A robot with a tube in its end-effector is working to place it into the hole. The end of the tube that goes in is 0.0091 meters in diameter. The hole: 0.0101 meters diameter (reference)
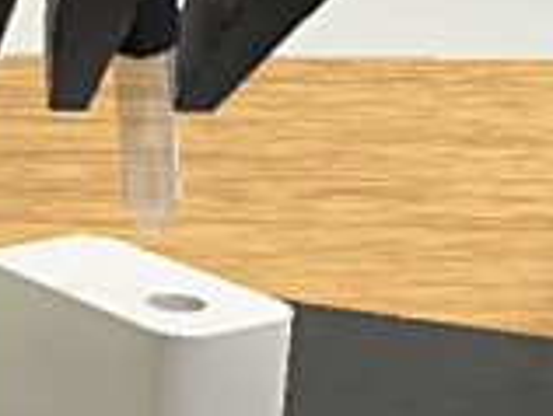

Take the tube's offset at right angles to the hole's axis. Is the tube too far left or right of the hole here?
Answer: left
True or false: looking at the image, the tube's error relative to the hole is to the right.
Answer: False
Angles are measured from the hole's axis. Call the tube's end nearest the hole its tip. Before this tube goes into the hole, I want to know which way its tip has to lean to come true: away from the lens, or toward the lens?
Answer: Toward the lens
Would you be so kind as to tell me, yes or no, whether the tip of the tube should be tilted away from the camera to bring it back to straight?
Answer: No
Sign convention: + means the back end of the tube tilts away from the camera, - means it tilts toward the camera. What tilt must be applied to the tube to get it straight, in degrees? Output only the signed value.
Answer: +26
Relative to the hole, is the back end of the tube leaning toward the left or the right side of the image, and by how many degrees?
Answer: Toward the left side, 5 degrees
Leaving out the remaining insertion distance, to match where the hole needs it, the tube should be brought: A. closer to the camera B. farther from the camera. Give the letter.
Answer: A
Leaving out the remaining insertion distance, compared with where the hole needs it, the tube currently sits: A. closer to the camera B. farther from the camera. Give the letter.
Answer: B
